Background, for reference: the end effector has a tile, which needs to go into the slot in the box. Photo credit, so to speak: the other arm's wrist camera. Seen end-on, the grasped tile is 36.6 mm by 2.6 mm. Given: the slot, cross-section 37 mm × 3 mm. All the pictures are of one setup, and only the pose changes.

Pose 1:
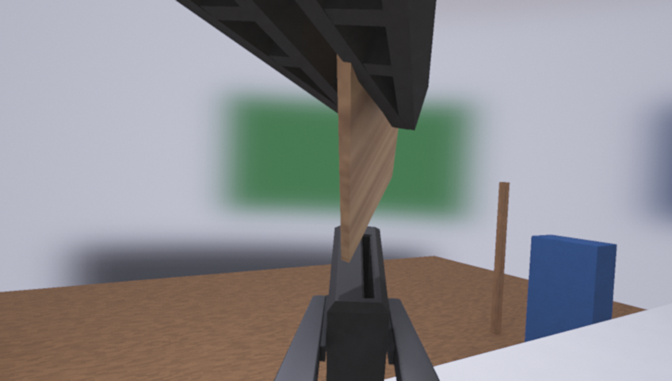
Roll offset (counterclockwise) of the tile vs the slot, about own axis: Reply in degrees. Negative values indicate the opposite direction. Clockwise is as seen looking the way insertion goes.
-23
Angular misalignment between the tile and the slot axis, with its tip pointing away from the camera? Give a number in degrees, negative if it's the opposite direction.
+29
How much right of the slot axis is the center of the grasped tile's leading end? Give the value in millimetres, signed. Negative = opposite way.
-0.5
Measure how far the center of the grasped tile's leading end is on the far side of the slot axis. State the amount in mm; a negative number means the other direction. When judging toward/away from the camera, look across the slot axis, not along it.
+3.8

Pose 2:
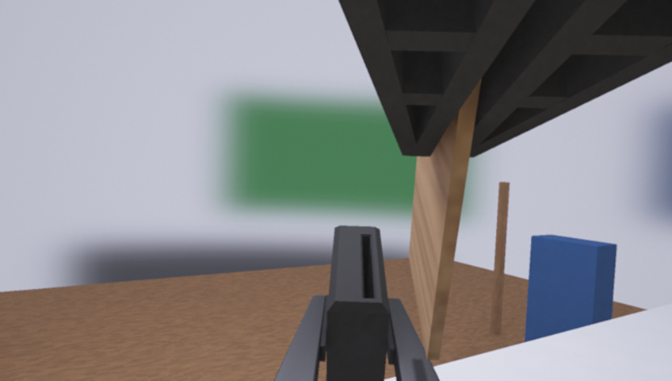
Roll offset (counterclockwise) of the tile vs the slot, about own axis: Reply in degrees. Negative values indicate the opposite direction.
0
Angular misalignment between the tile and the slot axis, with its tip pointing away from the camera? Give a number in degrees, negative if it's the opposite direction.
+6
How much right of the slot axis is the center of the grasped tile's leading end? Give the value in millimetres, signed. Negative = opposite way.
+16.0
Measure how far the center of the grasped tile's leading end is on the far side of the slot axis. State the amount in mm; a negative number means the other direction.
-29.2

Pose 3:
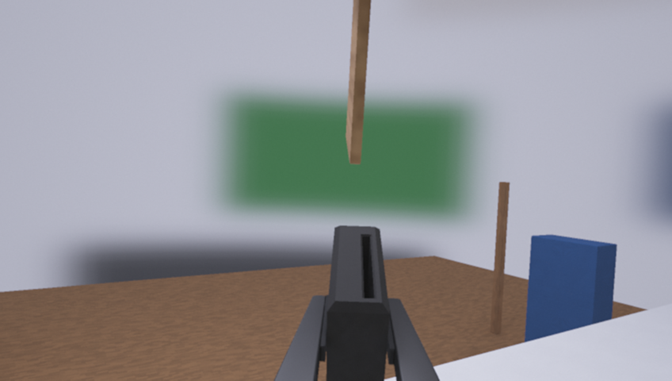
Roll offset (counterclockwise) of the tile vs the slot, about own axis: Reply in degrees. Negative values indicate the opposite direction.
+2
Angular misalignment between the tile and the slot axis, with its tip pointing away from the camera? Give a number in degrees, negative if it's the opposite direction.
-6
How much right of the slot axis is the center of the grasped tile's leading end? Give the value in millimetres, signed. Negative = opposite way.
-6.1
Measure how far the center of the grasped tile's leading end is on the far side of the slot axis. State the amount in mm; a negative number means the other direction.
-4.9

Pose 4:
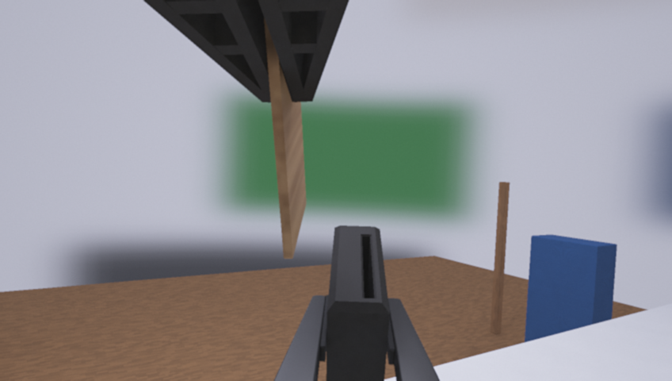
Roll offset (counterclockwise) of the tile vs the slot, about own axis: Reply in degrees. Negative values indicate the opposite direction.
0
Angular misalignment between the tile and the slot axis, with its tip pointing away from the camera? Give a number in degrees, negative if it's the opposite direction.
0
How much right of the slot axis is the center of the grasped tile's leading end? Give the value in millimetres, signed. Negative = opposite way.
-23.0
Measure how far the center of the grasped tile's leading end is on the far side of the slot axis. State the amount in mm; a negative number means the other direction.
+0.7

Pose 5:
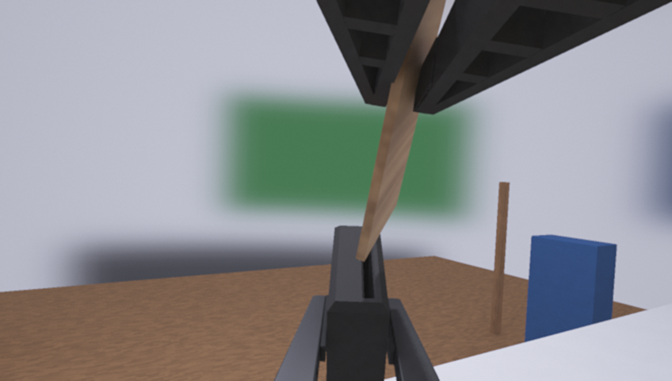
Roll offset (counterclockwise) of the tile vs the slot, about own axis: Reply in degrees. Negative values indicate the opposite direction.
-19
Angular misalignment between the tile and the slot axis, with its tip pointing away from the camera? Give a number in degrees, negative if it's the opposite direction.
+5
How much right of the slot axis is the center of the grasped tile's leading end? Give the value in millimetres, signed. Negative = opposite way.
+2.7
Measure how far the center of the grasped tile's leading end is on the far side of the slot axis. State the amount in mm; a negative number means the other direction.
+1.6

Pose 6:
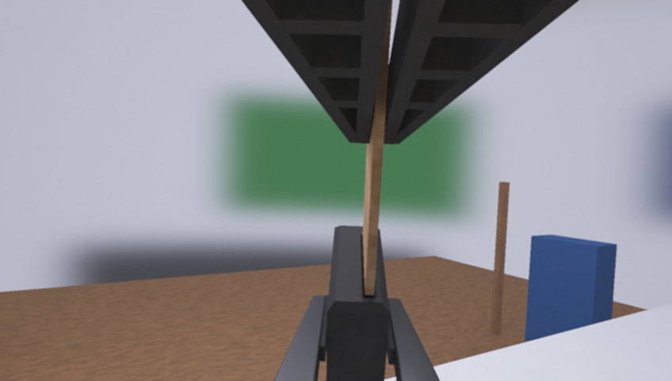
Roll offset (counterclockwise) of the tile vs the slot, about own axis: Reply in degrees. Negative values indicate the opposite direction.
0
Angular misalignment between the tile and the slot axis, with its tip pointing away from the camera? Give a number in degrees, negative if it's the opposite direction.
0
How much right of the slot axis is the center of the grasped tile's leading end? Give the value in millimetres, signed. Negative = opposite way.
0.0
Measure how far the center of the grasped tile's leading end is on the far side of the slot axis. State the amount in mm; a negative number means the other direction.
0.0

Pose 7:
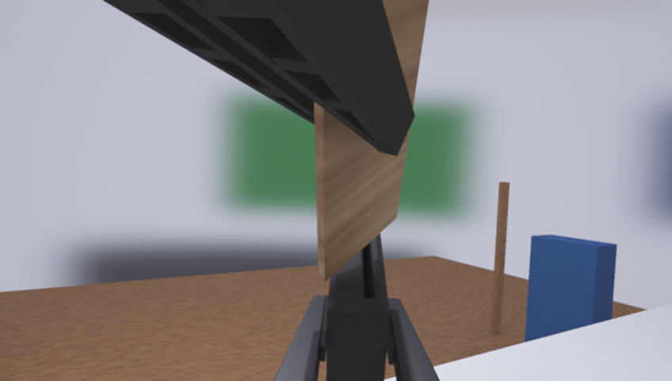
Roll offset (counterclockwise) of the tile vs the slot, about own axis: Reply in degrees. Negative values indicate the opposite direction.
-39
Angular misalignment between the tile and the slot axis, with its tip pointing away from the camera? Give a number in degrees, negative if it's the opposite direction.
+19
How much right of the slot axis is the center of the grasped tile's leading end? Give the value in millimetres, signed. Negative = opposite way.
-2.7
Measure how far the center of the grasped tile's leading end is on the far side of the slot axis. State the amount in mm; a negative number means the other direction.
+1.6

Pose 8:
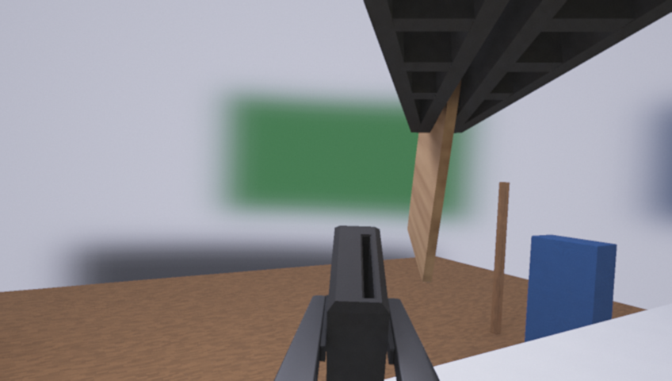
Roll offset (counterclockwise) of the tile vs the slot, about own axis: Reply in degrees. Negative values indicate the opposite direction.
0
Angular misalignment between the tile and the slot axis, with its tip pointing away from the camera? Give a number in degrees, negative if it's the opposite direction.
-4
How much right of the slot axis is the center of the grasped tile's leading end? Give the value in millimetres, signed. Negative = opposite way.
+15.8
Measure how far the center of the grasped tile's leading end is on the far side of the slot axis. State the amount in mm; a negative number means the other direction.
+3.3
